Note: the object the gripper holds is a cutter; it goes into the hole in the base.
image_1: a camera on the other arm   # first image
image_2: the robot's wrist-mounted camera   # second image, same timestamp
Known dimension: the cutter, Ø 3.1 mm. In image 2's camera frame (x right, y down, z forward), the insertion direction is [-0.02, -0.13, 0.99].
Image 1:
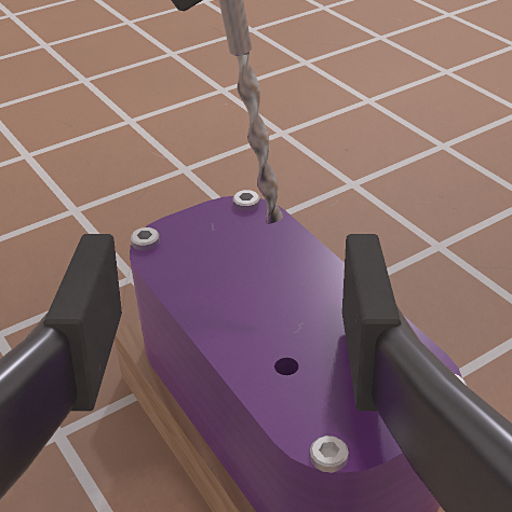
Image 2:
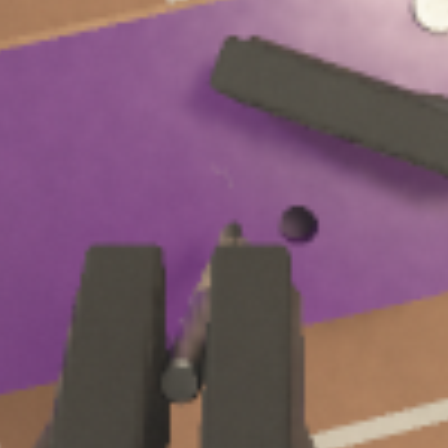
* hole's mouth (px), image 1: (286, 366)
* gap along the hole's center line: 26 mm
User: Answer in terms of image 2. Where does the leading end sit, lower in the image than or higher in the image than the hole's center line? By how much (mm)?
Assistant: higher, 1 mm
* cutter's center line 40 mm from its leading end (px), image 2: (193, 347)
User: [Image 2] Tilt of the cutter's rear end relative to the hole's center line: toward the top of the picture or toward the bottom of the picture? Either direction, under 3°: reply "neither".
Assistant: down
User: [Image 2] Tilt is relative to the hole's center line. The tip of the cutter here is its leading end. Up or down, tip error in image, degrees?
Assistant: Up 7°
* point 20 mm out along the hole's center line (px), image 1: (286, 276)
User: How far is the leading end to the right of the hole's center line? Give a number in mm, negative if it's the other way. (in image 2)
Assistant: -6
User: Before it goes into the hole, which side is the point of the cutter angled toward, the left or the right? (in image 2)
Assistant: It's angled toward the right.
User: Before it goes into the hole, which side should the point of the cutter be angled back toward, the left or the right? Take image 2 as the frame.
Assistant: It should be angled back toward the left.
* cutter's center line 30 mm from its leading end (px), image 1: (237, 32)
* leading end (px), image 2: (236, 237)
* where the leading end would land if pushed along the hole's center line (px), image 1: (276, 340)
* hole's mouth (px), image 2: (298, 225)
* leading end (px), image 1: (274, 219)
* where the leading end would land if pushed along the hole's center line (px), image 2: (237, 220)
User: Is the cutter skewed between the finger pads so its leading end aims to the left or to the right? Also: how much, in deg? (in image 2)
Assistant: right, 3°
